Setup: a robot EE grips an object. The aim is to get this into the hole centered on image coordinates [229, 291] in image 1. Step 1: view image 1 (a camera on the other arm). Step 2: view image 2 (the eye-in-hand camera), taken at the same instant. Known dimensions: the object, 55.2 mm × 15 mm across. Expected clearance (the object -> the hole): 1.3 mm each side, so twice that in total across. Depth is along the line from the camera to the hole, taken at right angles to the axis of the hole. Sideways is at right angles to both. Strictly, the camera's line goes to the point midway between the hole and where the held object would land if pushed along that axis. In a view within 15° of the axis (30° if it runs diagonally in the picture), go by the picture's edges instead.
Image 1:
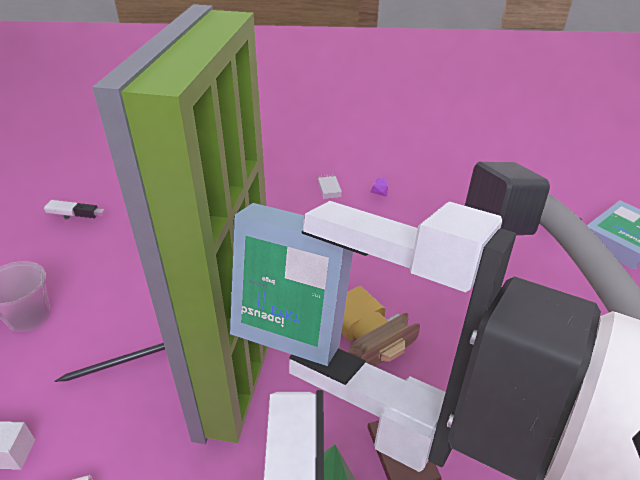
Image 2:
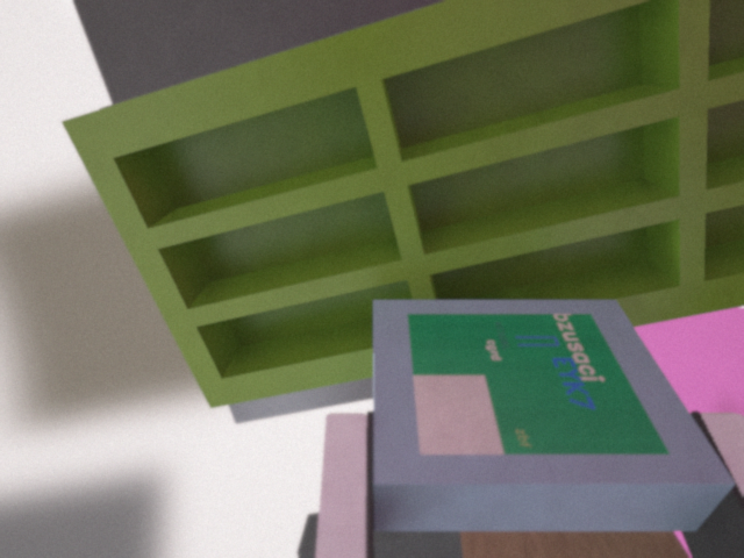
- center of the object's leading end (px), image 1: (241, 270)
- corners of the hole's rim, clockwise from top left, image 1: (229, 228), (241, 320), (230, 348), (215, 254)
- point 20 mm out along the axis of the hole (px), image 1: (273, 297)
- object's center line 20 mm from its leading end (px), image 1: (284, 282)
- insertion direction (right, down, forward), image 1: [-0.98, -0.12, 0.13]
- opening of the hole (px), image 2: (553, 280)
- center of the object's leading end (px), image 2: (489, 324)
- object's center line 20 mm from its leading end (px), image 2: (509, 390)
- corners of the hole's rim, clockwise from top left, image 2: (429, 274), (679, 218), (679, 286), (443, 334)
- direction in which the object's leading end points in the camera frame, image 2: [0.00, -0.60, 0.80]
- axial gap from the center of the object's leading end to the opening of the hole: 7.9 mm
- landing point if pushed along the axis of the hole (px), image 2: (484, 308)
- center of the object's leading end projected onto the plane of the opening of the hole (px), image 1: (223, 267)
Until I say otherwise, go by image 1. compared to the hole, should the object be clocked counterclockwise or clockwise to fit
counterclockwise
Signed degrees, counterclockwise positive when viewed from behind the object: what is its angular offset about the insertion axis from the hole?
-15.6
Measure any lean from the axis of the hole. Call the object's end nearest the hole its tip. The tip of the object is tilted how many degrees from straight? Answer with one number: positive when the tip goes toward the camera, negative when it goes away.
-8.4°
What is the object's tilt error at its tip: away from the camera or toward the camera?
The tip is off by 8.4° away from the camera.
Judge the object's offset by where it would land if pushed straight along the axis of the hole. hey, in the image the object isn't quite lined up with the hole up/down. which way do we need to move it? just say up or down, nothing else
down
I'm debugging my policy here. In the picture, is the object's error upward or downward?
Upward
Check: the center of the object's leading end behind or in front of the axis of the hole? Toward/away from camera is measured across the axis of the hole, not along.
in front
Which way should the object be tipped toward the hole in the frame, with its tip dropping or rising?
dropping
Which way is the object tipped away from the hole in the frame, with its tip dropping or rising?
rising
